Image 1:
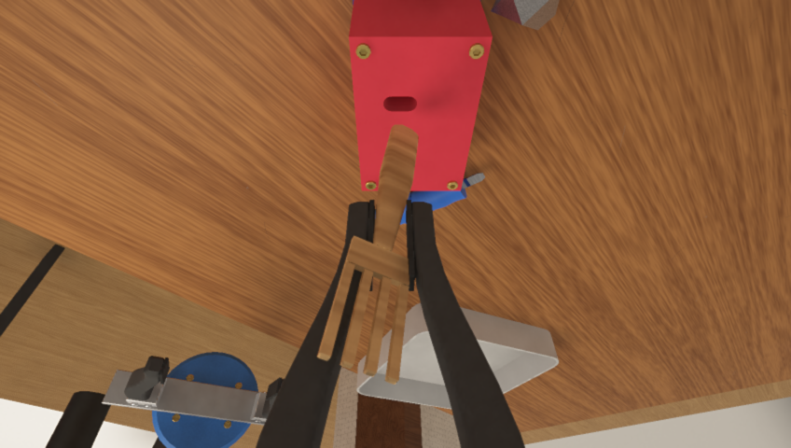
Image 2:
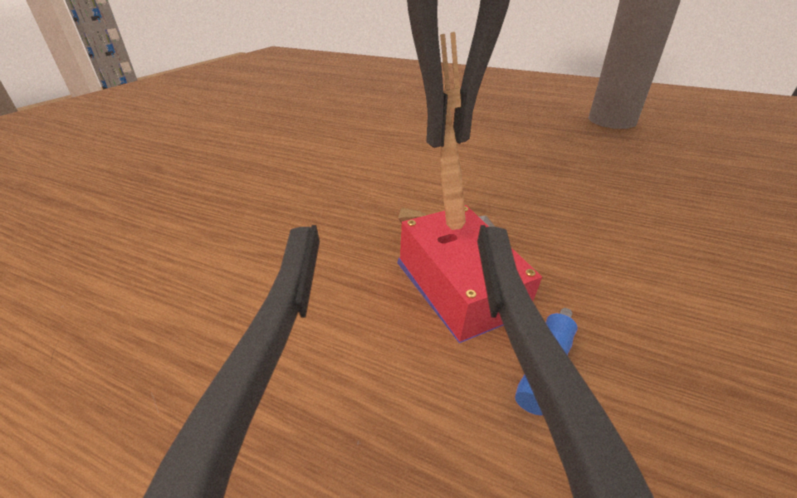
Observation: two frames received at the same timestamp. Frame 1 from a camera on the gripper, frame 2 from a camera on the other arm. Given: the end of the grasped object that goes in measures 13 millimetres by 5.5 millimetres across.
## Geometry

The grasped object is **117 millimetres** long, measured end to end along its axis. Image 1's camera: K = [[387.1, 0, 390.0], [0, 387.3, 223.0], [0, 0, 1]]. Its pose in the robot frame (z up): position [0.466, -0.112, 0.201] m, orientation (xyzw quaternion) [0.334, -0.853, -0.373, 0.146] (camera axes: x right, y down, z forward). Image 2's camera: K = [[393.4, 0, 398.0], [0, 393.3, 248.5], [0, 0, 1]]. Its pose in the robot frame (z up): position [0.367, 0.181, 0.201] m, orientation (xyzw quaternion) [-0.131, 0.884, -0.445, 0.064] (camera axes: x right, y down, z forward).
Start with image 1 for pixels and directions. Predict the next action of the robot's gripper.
Swing the grasped object's rear end 6 degrees right and 13 degrees farther from the camera, pivoting on its leading end. Twist it 24 degrees counterclockwise, as seen from its rear end. Shift the grasped object 2.1 mm left and 5.2 mm closer to the camera. Then guide it straight in.
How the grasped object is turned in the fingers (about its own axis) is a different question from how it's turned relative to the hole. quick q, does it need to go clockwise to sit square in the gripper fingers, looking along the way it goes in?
no
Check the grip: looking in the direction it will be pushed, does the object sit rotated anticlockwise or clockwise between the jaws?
It sits rotated clockwise between the jaws.
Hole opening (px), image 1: (400, 104)
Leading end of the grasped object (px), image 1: (405, 130)
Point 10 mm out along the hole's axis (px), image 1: (400, 117)
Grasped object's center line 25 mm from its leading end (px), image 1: (400, 157)
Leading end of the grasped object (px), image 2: (456, 228)
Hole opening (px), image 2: (447, 238)
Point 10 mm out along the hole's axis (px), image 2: (449, 227)
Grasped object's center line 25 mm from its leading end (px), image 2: (453, 194)
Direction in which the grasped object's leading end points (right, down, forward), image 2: [0.16, 0.83, 0.53]
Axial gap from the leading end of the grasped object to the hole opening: 12.3 mm
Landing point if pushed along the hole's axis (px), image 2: (454, 242)
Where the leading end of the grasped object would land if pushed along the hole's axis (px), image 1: (405, 113)
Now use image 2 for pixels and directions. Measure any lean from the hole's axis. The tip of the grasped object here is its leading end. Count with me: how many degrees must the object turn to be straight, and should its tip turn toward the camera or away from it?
6 degrees, away from the camera.
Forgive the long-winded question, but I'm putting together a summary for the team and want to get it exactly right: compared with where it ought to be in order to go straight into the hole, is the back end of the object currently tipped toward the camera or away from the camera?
Away
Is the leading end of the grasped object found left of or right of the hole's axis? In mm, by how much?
5.0 mm right
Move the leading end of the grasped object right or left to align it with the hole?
Left
